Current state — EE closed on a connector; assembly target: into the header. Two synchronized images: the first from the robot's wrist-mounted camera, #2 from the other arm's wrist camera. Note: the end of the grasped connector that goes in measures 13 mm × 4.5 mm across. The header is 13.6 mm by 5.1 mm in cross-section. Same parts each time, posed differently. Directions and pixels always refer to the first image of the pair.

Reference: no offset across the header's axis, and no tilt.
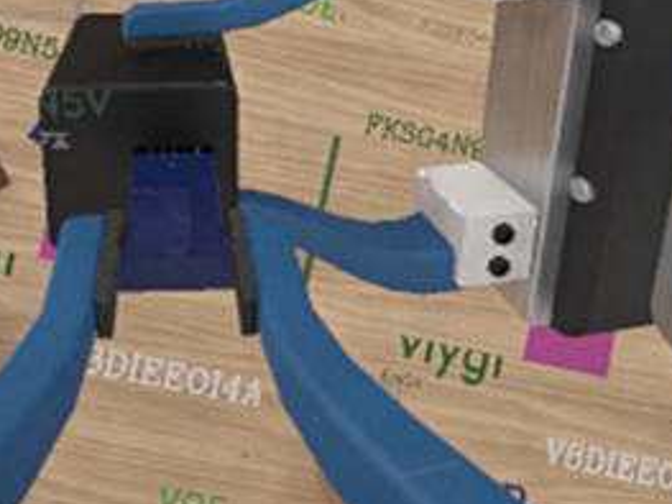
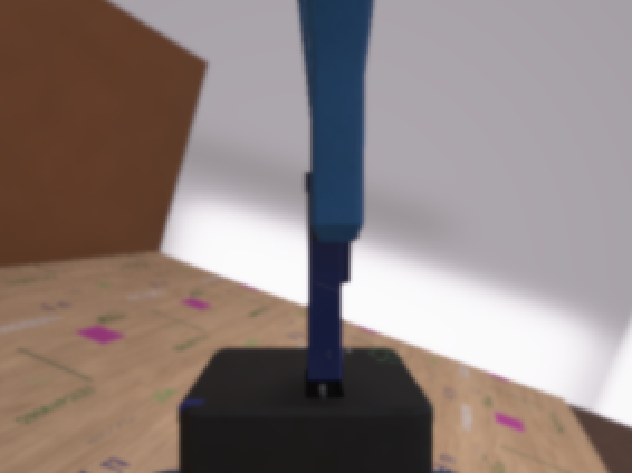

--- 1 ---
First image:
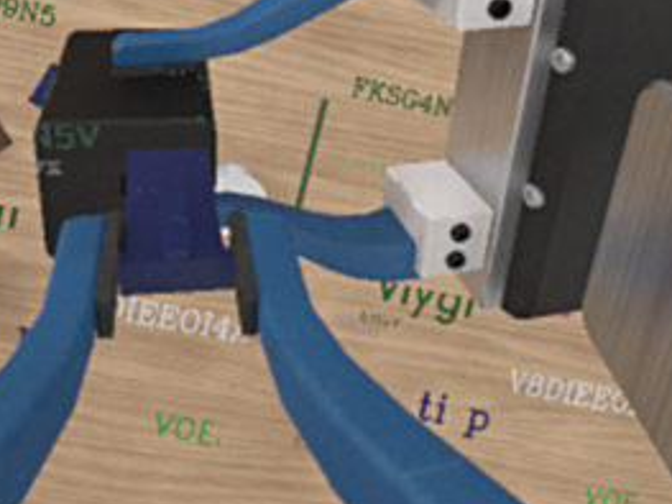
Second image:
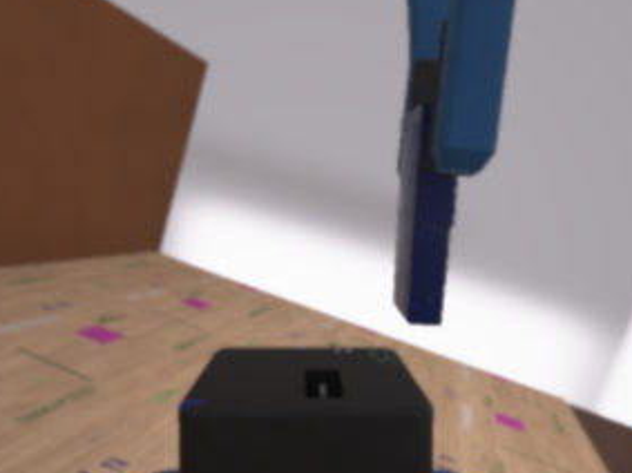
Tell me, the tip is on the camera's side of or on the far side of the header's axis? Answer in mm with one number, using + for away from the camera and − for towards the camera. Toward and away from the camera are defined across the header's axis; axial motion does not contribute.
-12.3

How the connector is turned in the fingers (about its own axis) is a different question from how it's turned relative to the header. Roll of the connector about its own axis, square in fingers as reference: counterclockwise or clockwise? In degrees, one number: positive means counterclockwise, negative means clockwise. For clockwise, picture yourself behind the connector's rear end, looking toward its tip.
0
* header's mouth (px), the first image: [158, 184]

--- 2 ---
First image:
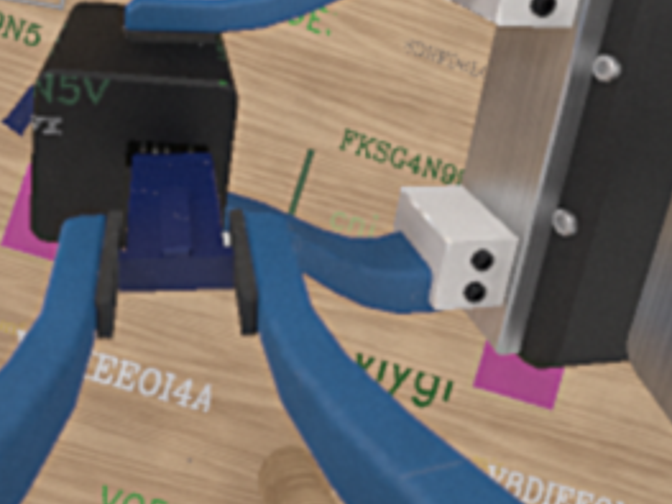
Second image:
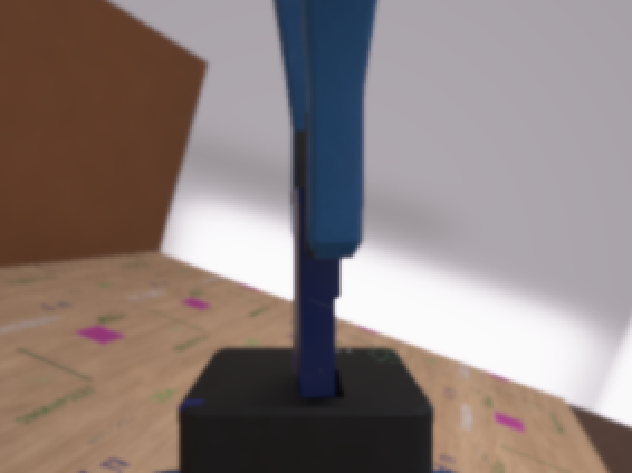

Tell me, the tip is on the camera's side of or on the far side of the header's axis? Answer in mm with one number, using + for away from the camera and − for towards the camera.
+1.6

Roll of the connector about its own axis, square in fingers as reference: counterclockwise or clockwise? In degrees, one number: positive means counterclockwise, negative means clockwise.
0
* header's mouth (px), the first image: [166, 156]

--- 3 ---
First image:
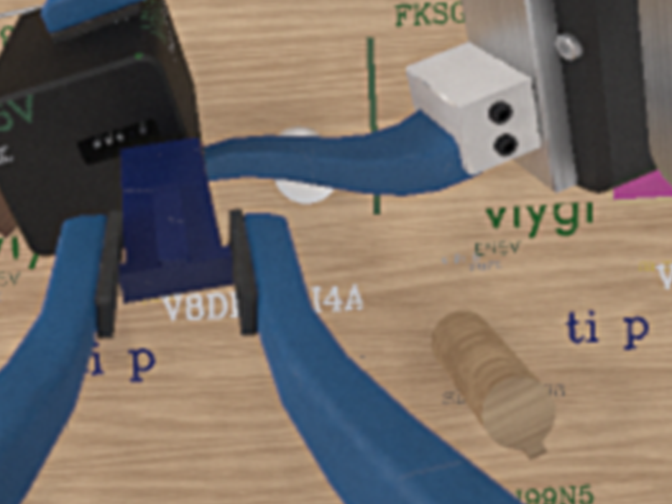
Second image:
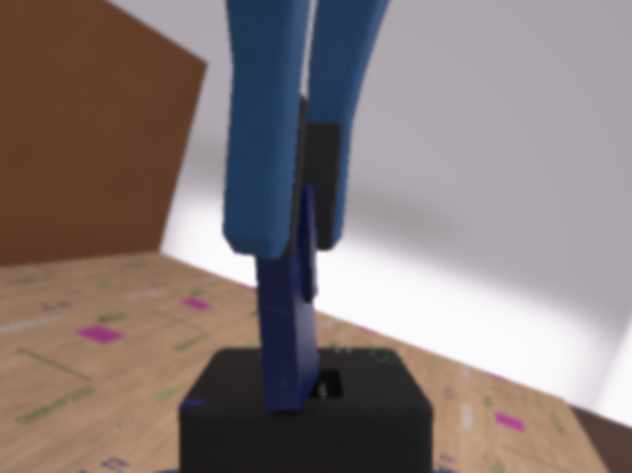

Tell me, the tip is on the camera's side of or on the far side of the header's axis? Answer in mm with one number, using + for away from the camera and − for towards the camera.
+1.7

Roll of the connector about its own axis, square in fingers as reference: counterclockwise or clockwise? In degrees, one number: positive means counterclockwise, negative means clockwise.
+6
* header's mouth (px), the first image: [119, 142]

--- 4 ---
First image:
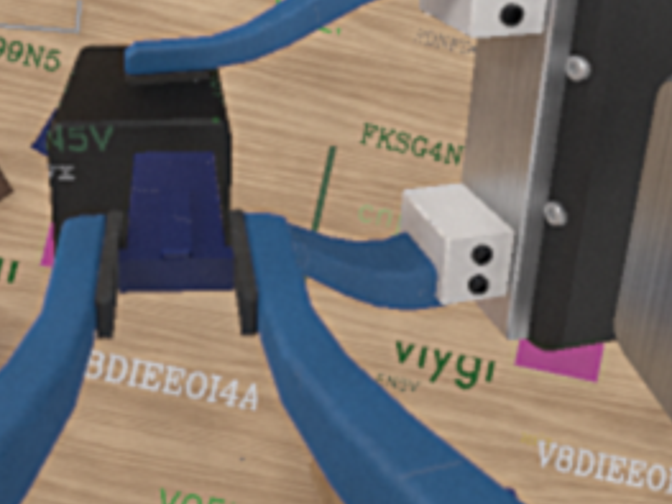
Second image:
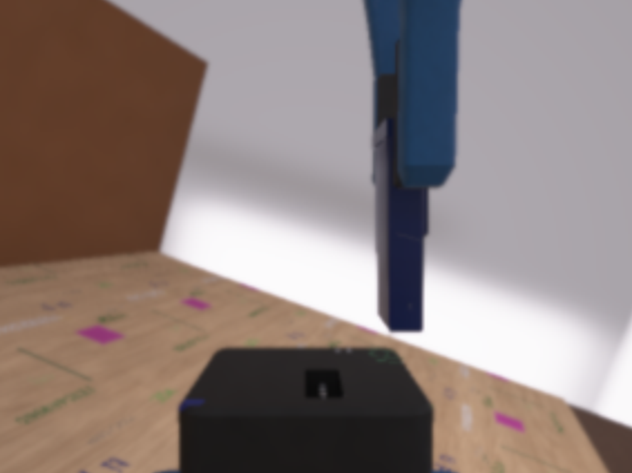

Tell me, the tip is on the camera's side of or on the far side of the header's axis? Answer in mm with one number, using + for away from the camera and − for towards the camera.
-10.2

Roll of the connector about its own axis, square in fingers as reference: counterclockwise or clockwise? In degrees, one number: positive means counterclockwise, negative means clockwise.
0
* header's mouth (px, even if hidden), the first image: [172, 190]

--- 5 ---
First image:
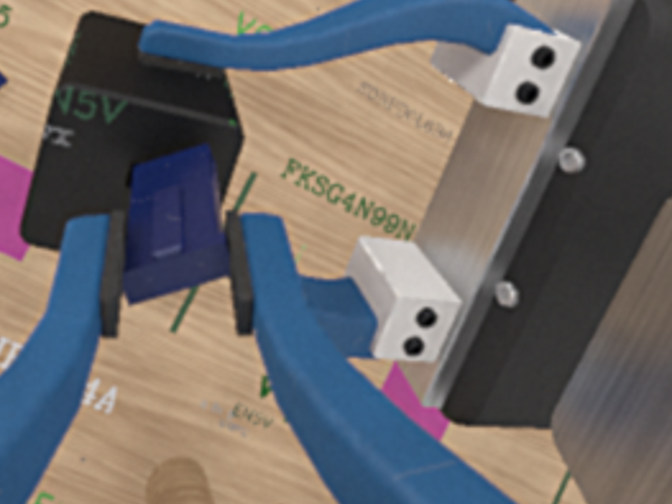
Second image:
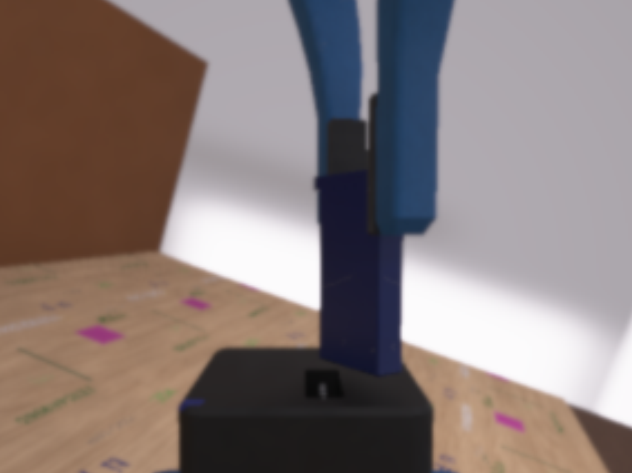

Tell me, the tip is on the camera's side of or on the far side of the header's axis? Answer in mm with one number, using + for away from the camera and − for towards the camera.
-4.6

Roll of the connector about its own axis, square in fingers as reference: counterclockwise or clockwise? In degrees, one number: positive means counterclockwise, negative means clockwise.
+18
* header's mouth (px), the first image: [166, 182]
